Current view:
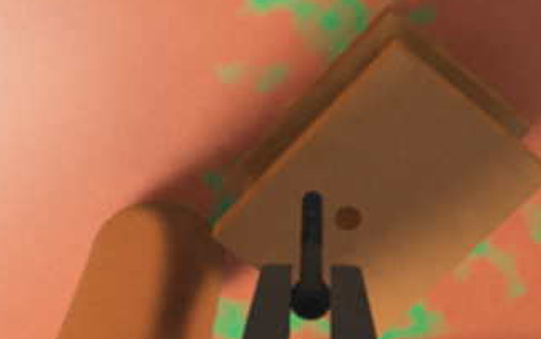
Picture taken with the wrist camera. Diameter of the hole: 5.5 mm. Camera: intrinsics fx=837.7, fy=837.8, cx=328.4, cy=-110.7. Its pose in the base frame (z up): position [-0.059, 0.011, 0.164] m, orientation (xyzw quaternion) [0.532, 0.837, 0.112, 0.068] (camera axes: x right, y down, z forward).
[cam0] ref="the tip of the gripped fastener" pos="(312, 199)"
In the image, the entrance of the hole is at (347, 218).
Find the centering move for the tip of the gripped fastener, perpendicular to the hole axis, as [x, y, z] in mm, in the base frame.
[5.0, 9.9, 0.0]
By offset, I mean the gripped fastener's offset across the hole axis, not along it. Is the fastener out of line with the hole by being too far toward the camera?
Yes
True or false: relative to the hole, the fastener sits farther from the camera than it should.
False
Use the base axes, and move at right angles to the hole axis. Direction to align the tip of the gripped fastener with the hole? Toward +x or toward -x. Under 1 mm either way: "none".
+x
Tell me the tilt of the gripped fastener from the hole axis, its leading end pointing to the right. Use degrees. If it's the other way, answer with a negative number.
0.0
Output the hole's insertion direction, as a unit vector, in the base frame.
[0.00, 0.00, -1.00]
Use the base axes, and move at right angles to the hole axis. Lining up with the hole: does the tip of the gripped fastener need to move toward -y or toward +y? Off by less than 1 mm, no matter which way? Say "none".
+y
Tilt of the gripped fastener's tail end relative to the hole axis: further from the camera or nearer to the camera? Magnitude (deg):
0.1° nearer
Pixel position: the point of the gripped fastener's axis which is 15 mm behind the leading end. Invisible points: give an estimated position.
(311, 253)
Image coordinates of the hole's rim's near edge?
(347, 206)
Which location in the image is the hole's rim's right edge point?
(361, 218)
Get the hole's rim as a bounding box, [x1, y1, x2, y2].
[333, 206, 361, 230]
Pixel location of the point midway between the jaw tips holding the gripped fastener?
(311, 272)
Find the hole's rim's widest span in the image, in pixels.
28
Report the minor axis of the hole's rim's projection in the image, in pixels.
24
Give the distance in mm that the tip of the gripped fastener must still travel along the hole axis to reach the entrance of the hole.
6 mm
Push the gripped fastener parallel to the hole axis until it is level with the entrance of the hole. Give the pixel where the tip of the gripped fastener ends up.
(313, 179)
